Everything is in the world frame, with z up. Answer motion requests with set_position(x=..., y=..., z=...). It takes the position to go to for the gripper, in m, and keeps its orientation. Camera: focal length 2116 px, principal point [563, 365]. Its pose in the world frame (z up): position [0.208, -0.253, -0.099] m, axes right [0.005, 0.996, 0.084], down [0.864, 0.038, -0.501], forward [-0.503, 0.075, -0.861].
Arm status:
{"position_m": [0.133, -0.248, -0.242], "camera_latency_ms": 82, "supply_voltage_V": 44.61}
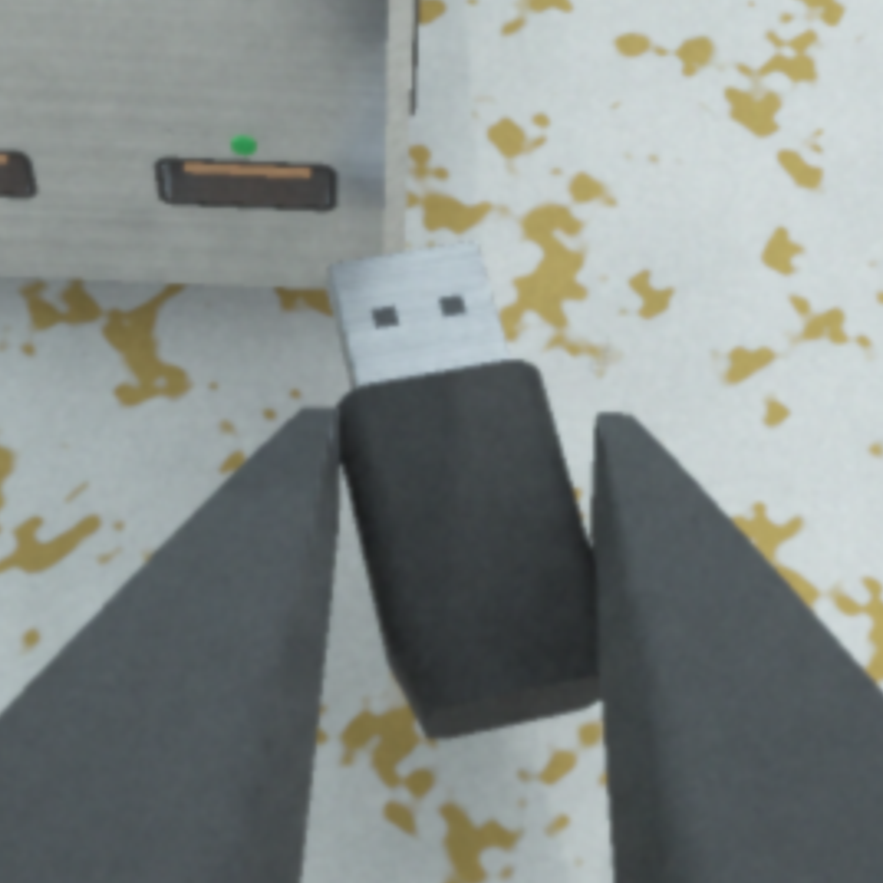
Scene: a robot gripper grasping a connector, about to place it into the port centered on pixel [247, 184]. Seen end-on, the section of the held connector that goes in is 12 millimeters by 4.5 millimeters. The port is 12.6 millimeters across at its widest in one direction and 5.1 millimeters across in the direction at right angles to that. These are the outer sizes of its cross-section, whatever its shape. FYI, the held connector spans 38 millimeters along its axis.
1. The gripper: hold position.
set_position(x=0.133, y=-0.248, z=-0.242)
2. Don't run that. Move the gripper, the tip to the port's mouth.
set_position(x=0.130, y=-0.260, z=-0.236)
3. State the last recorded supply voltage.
44.61 V
